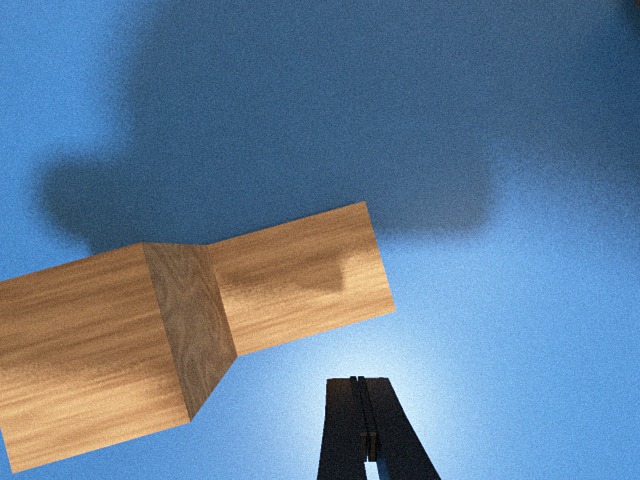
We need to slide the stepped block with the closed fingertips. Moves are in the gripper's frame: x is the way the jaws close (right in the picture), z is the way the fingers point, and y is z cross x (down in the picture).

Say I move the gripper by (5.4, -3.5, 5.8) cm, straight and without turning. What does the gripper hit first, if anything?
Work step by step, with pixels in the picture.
Path of the gripper's tip: (356, 387) to (486, 211)
Height above the table: 6.2 cm to 1.4 cm
Nothing is in the way.
Answer: Nothing

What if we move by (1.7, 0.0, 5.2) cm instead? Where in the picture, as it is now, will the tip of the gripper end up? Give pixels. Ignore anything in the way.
(387, 308)

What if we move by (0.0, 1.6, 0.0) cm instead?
(356, 444)
